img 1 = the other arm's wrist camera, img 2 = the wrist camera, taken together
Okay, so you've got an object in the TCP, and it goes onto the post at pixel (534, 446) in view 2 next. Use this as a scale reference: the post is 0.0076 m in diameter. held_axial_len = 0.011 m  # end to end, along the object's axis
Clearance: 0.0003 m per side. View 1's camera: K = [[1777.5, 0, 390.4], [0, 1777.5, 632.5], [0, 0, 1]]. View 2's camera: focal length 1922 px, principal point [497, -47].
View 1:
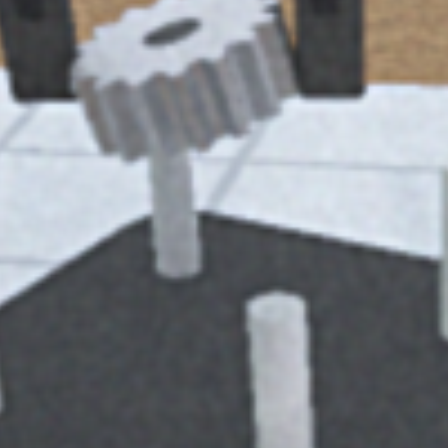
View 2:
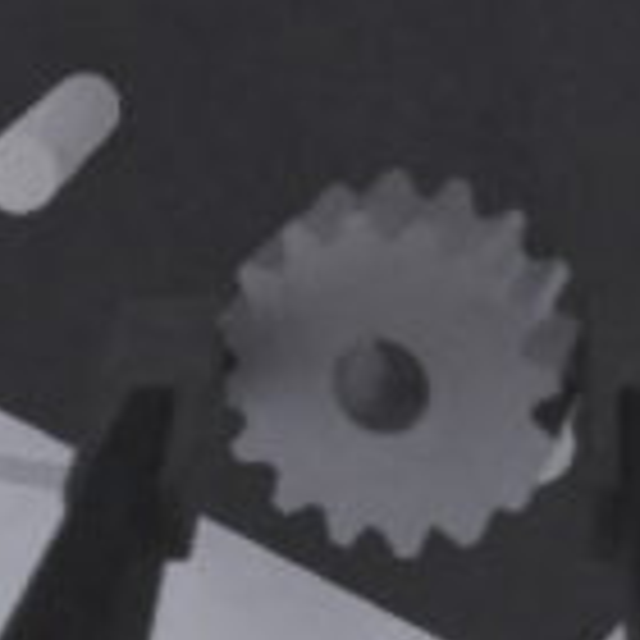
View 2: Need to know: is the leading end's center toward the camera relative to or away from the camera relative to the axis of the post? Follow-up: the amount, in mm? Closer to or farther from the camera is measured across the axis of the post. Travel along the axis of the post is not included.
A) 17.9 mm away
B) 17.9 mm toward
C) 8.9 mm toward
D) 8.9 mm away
B
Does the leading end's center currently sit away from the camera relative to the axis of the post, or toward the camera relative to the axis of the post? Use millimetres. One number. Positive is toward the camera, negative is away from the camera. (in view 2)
17.9
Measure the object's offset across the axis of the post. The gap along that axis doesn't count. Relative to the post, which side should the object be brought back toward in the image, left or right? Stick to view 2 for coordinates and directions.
Right
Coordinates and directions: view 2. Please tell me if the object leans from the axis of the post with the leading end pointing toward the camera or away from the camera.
toward
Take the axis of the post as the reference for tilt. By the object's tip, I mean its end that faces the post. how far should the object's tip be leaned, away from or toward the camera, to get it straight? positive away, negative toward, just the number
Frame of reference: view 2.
+5°
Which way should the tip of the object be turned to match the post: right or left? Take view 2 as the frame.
Left
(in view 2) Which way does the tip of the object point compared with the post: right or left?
Right
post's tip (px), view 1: [276, 306]
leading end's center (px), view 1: [198, 108]
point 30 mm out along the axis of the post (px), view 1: [262, 85]
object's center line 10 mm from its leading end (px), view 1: [174, 38]
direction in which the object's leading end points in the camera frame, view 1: [0.26, 0.74, 0.63]
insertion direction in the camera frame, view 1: [0.02, 0.81, 0.59]
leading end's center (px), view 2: [419, 335]
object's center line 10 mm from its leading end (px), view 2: [383, 382]
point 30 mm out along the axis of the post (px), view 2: [537, 589]
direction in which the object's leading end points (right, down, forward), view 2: [0.25, -0.20, 0.95]
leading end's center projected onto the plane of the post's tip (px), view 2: [429, 264]
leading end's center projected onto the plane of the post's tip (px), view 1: [210, 250]
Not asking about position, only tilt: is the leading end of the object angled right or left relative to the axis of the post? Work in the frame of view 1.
right
